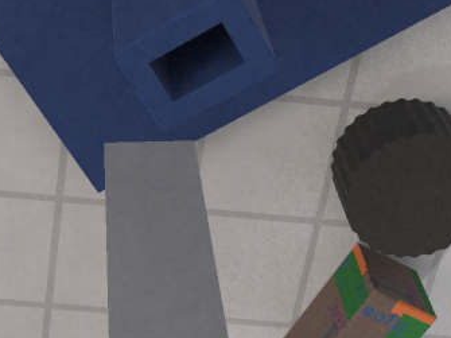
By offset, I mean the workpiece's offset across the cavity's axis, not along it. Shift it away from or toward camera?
Toward

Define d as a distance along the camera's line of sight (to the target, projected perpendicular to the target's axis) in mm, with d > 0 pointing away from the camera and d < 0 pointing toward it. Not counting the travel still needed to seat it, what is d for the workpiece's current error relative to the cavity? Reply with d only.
3.6

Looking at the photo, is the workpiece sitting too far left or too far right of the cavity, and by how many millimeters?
Too far left, 10.3 mm

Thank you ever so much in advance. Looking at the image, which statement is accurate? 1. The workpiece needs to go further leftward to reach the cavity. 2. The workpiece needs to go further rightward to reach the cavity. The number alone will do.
2

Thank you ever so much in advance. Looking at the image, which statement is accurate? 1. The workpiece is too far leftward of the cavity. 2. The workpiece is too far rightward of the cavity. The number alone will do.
1

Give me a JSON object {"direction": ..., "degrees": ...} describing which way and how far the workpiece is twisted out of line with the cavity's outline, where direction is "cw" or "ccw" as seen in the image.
{"direction": "cw", "degrees": 30}

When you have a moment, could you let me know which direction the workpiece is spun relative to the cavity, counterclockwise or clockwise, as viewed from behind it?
Clockwise

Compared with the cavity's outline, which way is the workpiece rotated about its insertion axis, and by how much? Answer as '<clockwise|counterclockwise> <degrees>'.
clockwise 30
